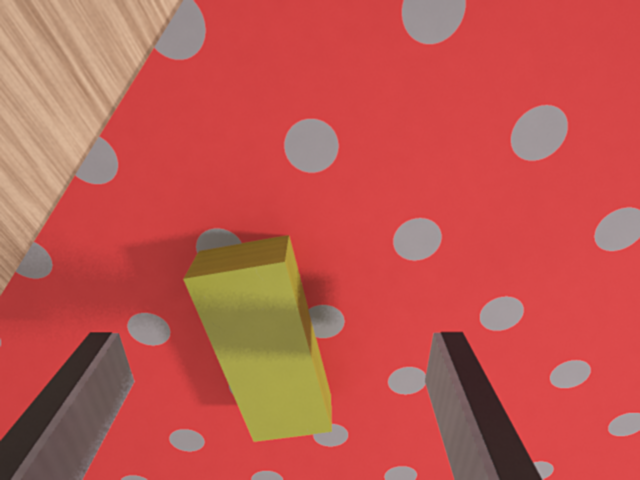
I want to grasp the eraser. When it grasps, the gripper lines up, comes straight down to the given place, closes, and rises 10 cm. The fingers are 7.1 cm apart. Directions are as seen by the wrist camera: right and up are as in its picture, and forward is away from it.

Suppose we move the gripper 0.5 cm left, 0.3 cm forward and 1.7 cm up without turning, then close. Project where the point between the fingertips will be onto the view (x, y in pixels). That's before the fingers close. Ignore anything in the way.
(258, 282)

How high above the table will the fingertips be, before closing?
0.9 cm

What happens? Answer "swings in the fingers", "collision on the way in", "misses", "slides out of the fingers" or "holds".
holds

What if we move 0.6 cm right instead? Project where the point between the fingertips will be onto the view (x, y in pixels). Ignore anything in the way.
(303, 357)

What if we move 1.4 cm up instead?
(278, 299)
